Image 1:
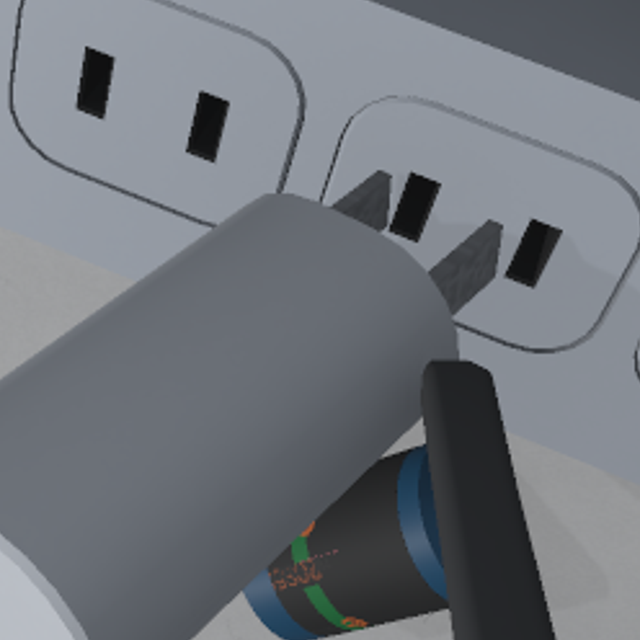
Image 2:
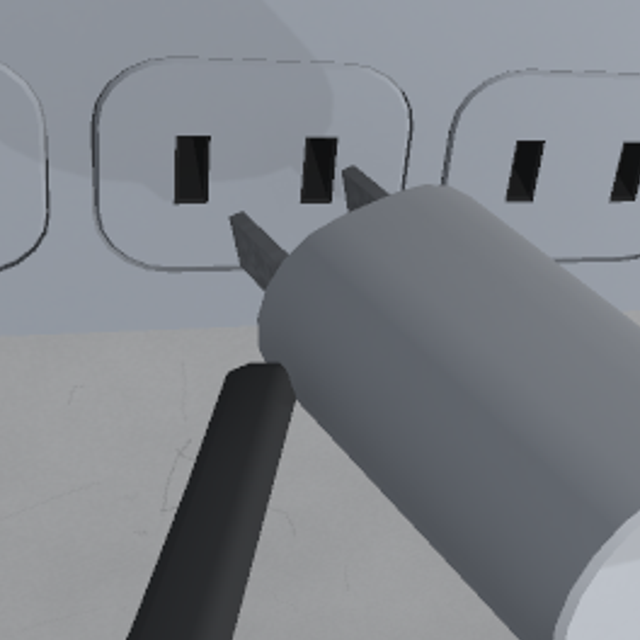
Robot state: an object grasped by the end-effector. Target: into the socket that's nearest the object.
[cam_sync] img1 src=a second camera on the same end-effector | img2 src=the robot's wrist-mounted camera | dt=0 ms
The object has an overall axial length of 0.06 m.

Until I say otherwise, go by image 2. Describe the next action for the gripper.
Swing the object's rear end 21 degrees to the left, pivoting on its tip. Twist it 13 degrees clockwise, as seen from its rear end. Shift the object 3 mm to the left and 4 mm toward the viewer. Then slide it straight in.
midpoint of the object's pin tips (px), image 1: [438, 221]
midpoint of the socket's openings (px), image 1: [473, 230]
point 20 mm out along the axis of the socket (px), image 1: [427, 357]
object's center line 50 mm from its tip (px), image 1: [72, 523]
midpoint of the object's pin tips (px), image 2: [295, 213]
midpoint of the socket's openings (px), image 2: [256, 170]
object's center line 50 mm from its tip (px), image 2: [606, 495]
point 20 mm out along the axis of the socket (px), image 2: [284, 286]
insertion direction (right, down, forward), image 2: [-0.32, -0.60, 0.73]
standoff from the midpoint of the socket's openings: 4 mm
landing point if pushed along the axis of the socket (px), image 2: [290, 192]
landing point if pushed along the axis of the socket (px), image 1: [447, 198]

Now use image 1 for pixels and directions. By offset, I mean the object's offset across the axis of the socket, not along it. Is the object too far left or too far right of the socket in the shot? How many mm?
Left, 4 mm

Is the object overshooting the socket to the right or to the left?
left
